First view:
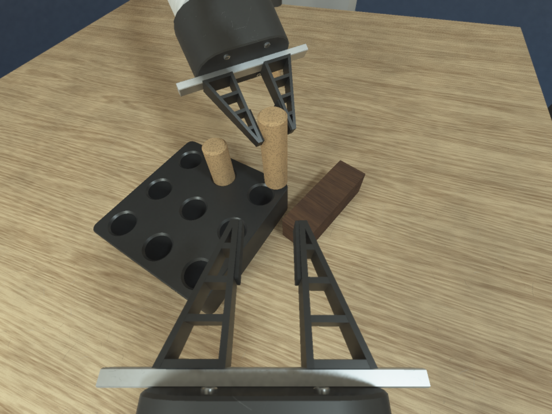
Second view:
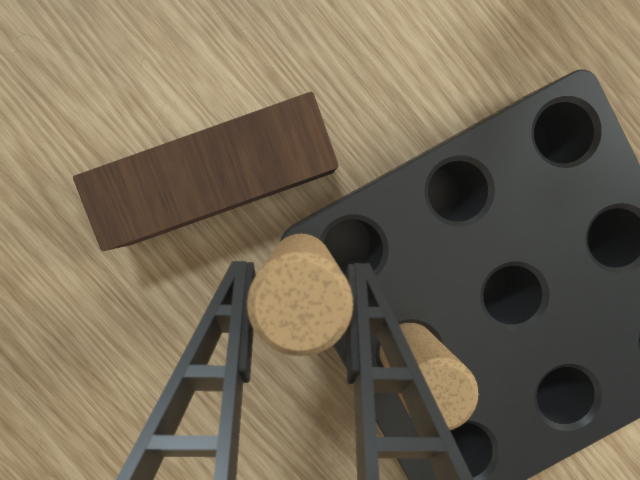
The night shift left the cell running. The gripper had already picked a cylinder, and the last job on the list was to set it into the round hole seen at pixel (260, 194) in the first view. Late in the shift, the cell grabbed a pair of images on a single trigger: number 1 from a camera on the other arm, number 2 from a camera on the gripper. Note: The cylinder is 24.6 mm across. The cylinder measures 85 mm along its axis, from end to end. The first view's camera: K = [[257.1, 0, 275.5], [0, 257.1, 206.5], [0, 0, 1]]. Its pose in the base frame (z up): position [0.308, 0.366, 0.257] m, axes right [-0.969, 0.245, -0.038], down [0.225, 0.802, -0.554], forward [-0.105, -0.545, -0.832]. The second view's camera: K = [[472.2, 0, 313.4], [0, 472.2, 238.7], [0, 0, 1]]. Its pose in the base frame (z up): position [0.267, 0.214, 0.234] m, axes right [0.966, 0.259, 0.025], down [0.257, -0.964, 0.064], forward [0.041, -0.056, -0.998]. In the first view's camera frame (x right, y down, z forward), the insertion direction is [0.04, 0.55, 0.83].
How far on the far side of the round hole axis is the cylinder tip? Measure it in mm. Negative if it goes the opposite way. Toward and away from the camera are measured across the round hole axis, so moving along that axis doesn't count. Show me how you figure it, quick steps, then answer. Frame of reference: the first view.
Tip at (276, 181), round hole at (260, 194)
Gap along the axis ≈ 1.5 mm
Pushed straight in, it lands at (276, 182)
Its miss has a component of 10.1 px away from the camera
Scale that way ≈ 0.74 px/mm
Offset = 10.1 / 0.74 = 13.6 mm
=> 13.6
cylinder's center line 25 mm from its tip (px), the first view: (275, 165)
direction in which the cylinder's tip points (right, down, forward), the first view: [0.04, 0.55, 0.83]
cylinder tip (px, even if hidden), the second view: (301, 263)
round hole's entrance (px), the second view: (353, 249)
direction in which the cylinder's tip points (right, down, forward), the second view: [-0.02, -0.06, 1.00]
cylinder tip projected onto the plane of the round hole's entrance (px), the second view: (301, 263)
